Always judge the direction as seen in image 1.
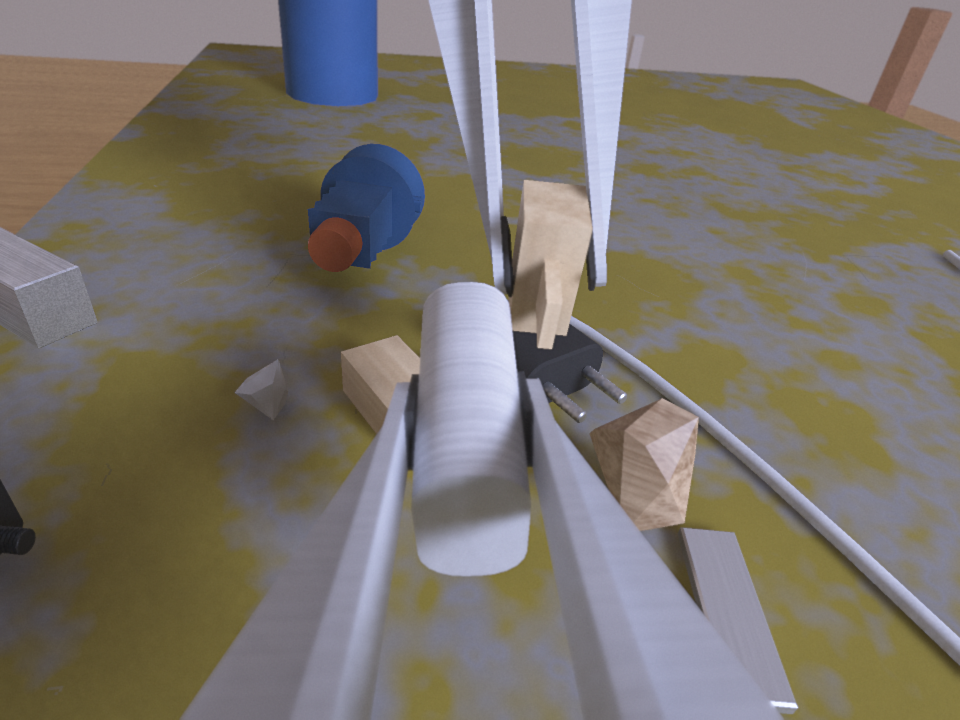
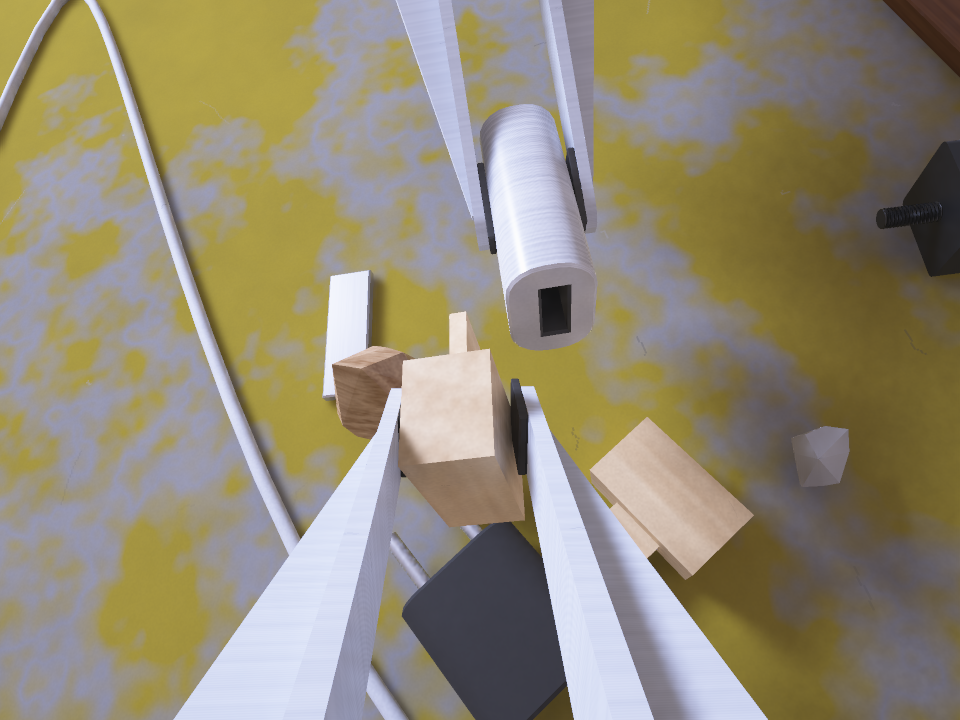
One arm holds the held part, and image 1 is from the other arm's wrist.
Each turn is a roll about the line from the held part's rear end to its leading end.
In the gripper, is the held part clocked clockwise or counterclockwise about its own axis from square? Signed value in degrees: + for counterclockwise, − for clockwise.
-13
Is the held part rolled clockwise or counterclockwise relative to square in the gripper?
clockwise
